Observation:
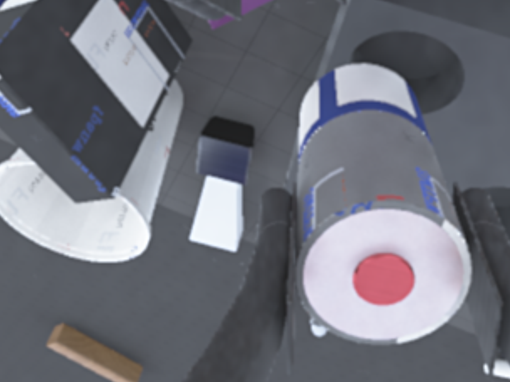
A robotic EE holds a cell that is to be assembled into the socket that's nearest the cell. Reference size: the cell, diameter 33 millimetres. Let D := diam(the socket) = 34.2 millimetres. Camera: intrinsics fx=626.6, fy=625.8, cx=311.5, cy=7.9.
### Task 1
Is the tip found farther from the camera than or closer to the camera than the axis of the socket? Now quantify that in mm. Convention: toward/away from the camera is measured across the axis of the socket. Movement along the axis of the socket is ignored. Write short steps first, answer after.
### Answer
Tip at (359, 117), socket at (404, 75)
Gap along the axis ≈ 16.2 mm
Pushed straight in, it lands at (366, 77)
Its miss has a component of 6.8 px farther from the camera
Scale that way ≈ 2.42 px/mm
Offset = 6.8 / 2.42 = 2.8 mm
Final answer: 2.8 mm farther
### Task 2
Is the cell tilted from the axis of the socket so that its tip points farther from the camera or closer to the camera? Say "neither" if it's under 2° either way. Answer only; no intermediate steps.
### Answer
farther
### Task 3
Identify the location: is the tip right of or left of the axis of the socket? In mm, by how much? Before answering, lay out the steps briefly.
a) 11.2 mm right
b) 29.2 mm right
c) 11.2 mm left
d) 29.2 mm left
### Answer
Tip at (359, 117), socket at (404, 75)
Gap along the axis ≈ 16.2 mm
Pushed straight in, it lands at (366, 77)
Its miss has a component of 38.2 px left
Scale that way ≈ 3.42 px/mm
Offset = 38.2 / 3.42 = 11.2 mm
Final answer: c
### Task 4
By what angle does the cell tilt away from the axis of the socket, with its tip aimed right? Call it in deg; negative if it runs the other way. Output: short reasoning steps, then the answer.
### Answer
Tip at (359, 117)
50 mm back along its center line: (377, 237)
If it were straight, that would be at (332, 291)
The difference has a component of 38.8 px right
At about 4.82 px/mm, that's 38.8 / 4.82 = 8.0 mm
Its rear end leans asin(8.0 / 50) = 9° that way, so its tip points left
Final answer: -9
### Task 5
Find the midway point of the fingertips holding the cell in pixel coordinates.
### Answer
(373, 212)
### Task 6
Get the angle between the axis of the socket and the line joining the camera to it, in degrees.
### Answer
44
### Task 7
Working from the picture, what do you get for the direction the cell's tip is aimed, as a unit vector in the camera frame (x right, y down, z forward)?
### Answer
[0.00, -0.32, 0.95]
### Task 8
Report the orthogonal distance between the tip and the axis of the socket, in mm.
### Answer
11.5
